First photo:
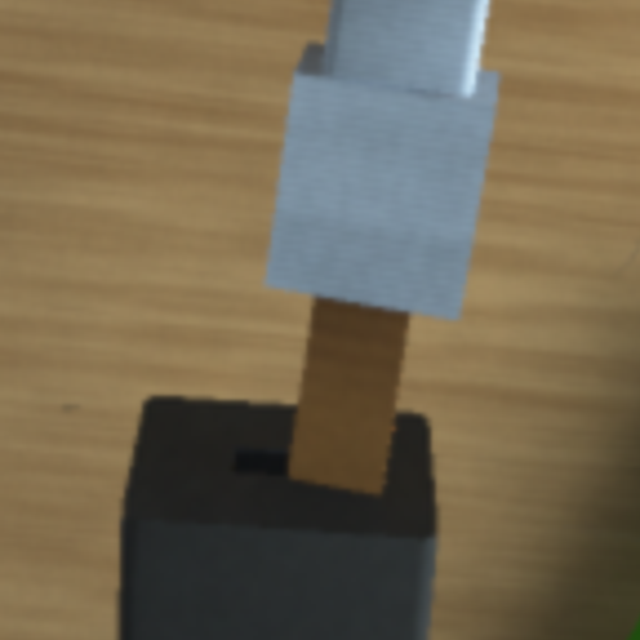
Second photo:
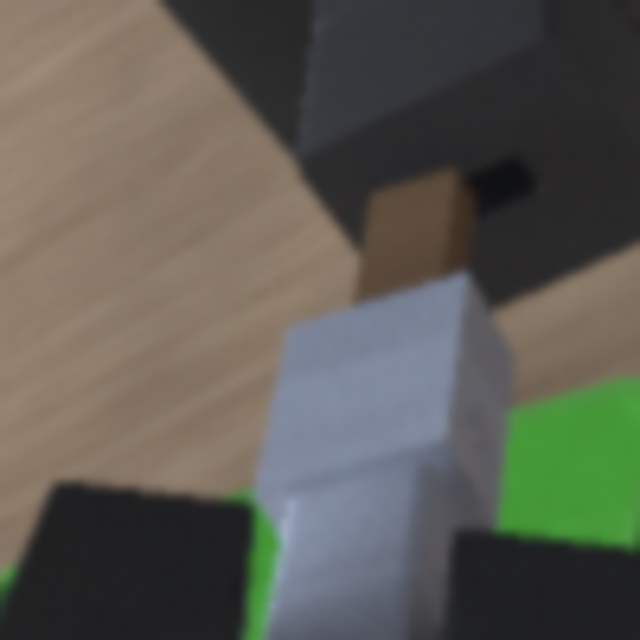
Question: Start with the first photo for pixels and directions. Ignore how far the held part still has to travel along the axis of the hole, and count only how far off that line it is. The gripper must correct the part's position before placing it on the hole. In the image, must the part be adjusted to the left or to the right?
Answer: To the left
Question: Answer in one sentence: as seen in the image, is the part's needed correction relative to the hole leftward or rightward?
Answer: Its needed correction is leftward.
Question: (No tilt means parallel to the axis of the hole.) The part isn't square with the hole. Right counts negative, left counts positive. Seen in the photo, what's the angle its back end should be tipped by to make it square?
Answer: 4°
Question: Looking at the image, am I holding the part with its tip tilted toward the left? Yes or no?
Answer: Yes
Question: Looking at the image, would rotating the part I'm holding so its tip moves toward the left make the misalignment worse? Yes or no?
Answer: Yes
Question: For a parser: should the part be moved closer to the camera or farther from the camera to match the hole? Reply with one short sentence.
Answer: It should be moved farther from the camera.
